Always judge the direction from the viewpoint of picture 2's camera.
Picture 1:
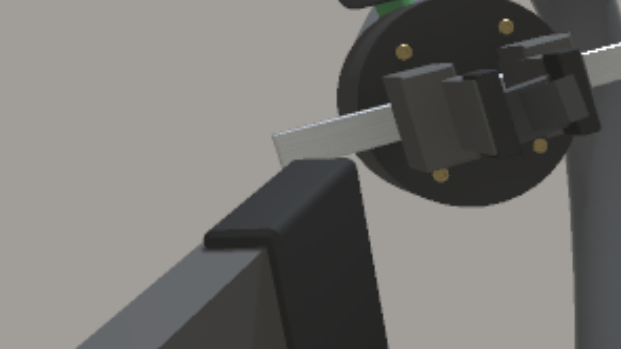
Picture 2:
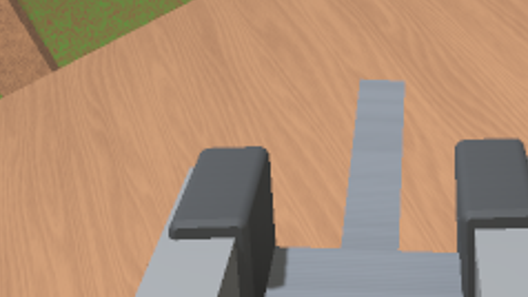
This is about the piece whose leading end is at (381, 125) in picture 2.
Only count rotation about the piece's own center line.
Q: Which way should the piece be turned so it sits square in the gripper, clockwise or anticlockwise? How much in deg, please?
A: Anticlockwise, 4 degrees

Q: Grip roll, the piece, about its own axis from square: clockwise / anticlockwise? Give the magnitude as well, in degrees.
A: Clockwise, 4 degrees
